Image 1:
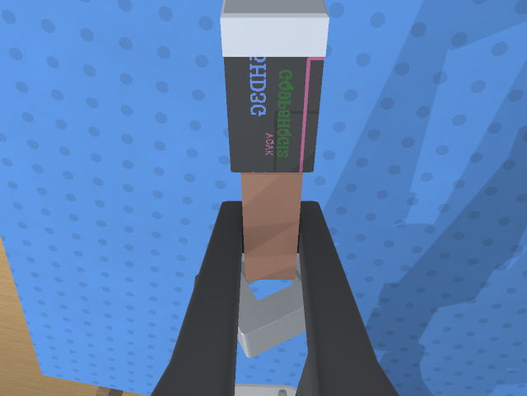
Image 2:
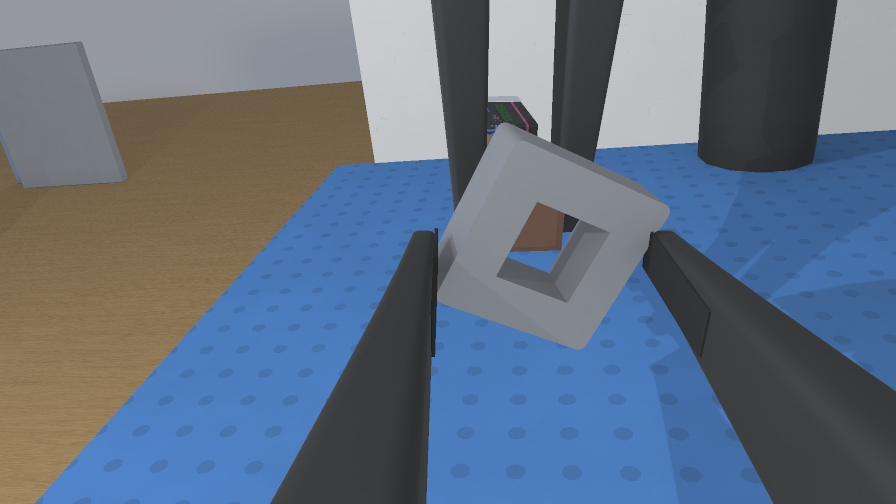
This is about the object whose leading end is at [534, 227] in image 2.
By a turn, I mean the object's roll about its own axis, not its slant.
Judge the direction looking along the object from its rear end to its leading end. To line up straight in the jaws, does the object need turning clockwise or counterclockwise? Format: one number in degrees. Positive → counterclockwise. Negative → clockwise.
+26
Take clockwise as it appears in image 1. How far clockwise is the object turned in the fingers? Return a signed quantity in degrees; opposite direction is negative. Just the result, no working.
-26
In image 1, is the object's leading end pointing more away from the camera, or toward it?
toward
